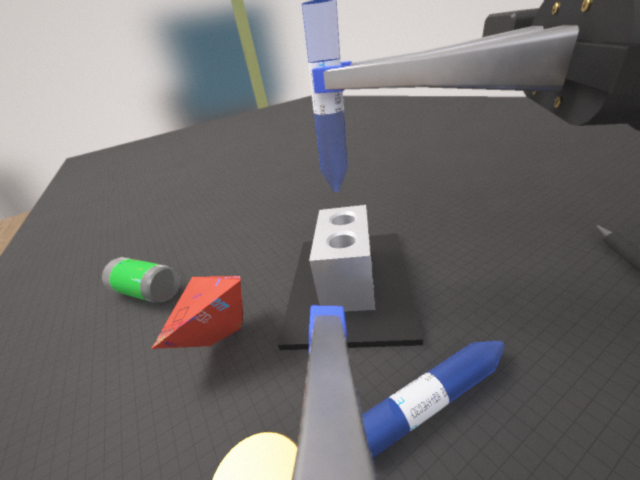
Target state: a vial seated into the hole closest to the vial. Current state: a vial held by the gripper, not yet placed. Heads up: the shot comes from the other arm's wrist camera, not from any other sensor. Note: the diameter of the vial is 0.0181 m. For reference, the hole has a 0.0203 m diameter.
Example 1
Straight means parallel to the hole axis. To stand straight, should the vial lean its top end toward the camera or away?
away

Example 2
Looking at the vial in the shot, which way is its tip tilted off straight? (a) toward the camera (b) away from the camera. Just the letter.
b

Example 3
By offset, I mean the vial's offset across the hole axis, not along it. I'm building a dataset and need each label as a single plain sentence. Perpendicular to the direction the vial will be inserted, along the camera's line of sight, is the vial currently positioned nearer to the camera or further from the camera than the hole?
It is positioned further from the camera.

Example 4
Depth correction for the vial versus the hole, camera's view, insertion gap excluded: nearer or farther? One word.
nearer

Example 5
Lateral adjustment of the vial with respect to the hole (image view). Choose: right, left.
Left

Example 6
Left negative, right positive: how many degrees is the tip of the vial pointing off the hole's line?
-3°

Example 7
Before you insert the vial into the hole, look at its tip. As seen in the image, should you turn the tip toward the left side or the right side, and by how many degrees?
The right side, 3 degrees

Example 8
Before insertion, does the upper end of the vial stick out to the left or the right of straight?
right
